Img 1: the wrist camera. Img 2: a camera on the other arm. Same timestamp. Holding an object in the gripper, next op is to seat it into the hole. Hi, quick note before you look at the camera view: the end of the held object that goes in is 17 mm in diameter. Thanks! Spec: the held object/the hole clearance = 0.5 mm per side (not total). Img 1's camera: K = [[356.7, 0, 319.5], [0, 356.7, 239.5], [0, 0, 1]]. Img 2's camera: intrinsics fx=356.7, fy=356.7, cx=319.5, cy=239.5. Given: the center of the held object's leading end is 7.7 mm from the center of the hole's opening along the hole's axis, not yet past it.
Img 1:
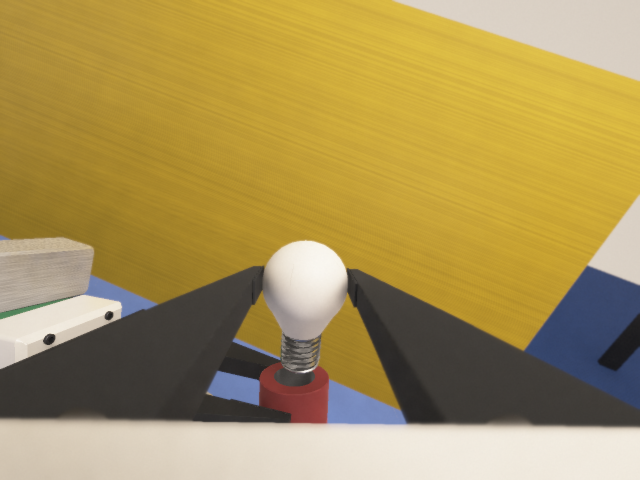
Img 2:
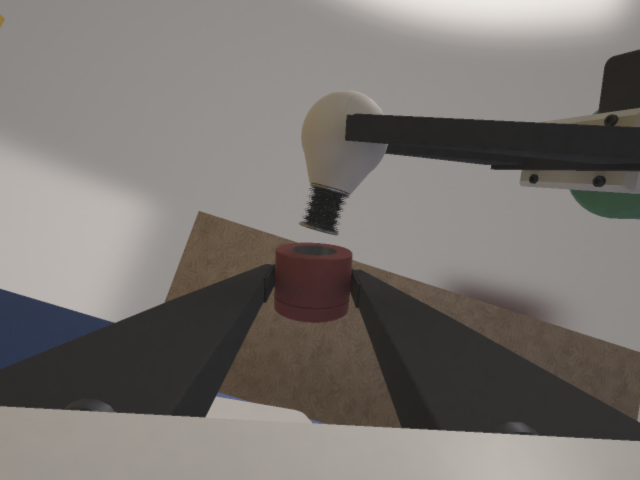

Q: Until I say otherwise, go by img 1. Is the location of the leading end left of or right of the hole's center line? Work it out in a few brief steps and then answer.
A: Leading end at (299, 361), hole at (294, 375)
Gap along the axis ≈ 7.7 mm
Pushed straight in, it lands at (299, 378)
Its miss has a component of 4.6 px right
Scale that way ≈ 2.31 px/mm
Offset = 4.6 / 2.31 = 2.0 mm
Final answer: right

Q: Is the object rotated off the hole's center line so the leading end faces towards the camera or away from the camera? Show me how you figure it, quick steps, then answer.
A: If it were straight, the object would be seen about 65° from end-on
It's seen about 51° from end-on
Its tail end leans 65 - 51 = 14° towards the camera, so its leading end points away from the camera
Final answer: away
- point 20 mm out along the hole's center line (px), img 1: (295, 331)
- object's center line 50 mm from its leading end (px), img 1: (307, 253)
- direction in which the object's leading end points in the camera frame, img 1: [-0.08, 0.93, 0.35]
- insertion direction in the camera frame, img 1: [-0.04, 0.99, 0.12]
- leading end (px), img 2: (318, 230)
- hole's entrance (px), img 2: (314, 250)
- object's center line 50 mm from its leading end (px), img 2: (353, 104)
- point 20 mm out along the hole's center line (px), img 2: (316, 199)
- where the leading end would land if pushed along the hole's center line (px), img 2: (317, 248)
